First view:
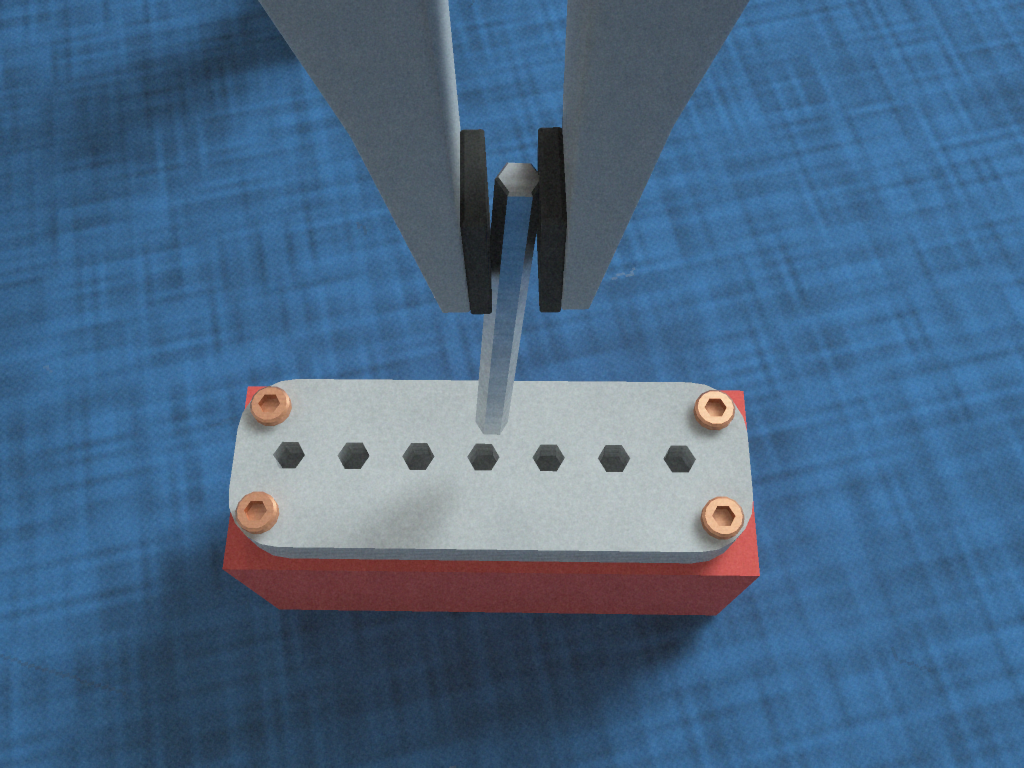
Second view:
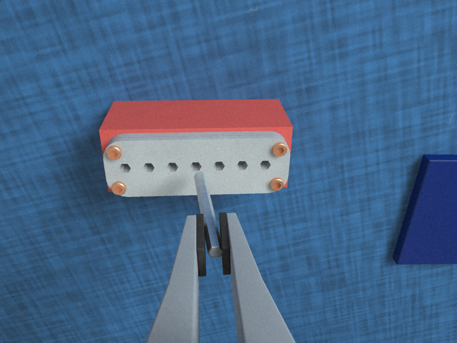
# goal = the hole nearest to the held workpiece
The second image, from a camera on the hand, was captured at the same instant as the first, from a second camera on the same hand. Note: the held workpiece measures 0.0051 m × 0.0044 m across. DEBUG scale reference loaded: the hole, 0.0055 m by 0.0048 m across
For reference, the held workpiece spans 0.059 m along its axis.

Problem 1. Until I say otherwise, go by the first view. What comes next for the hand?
Tilt the held workpiece's back end 5 deg to the left and 4 deg nearer to the camera, pivoting on its tip. Twist it 2 deg clockwise, as seen from its back end. Shift the held workpiece 0.20 cm to the left and 0.14 cm nearer to the camera. Then guide it straight in.
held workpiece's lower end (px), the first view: (491, 422)
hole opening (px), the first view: (483, 457)
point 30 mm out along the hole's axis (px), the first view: (474, 387)
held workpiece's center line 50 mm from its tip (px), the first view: (513, 228)
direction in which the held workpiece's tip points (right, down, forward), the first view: [-0.07, 0.47, 0.88]
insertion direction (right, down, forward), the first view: [0.02, 0.40, 0.92]
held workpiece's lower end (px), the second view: (199, 175)
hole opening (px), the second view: (195, 166)
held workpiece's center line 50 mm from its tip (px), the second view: (212, 237)
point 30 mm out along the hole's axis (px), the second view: (195, 201)
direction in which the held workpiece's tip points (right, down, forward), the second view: [-0.15, -0.41, 0.90]
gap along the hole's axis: 1.19 cm
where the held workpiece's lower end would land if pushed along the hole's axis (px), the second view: (199, 163)
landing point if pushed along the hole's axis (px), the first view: (493, 447)
